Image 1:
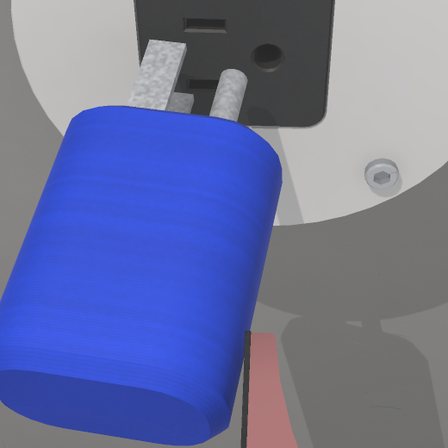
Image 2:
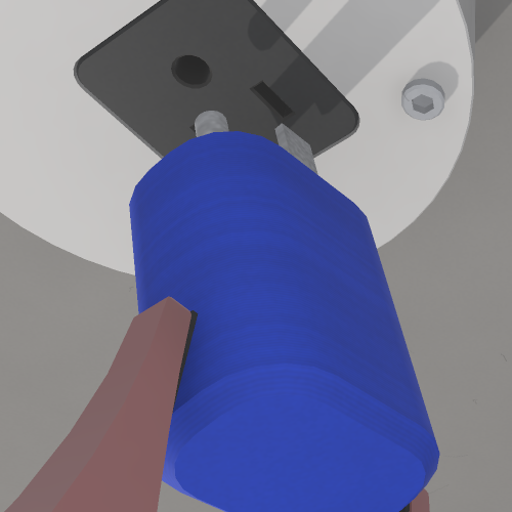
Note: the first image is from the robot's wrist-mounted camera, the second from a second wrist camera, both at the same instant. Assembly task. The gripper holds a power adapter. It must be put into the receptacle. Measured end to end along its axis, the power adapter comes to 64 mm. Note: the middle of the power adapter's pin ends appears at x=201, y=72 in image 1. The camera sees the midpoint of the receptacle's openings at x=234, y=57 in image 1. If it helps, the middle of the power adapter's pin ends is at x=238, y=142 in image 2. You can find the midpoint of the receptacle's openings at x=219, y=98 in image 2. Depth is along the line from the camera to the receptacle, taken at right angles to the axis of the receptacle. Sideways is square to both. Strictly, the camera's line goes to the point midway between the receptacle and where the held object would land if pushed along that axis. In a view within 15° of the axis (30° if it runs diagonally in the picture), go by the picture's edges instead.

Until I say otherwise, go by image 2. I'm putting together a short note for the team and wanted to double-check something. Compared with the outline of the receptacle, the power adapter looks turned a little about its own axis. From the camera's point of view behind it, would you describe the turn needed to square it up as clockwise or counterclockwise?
Clockwise
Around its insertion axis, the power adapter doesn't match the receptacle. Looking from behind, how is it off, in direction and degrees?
Counter-clockwise by 2°
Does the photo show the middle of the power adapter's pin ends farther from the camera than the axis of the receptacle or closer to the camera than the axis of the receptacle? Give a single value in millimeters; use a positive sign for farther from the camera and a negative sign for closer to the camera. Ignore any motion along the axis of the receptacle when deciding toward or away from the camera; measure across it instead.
3
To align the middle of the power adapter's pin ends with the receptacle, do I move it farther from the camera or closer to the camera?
closer
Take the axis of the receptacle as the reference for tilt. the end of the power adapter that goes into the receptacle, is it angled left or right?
left
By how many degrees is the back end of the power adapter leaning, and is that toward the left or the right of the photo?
15°, toward the right.
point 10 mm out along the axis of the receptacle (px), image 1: x=232, y=90
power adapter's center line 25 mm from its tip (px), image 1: x=167, y=186
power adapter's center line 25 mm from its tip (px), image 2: x=260, y=251
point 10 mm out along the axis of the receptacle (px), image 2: x=207, y=137
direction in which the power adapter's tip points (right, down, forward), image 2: [-0.27, -0.68, 0.68]
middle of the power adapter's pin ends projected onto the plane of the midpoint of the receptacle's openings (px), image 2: x=244, y=122
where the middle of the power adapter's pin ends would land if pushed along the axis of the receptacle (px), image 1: x=203, y=55
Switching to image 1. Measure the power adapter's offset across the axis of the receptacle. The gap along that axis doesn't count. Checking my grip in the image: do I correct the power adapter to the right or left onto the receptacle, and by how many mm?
Right, 6 mm
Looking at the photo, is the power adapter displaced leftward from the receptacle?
Yes
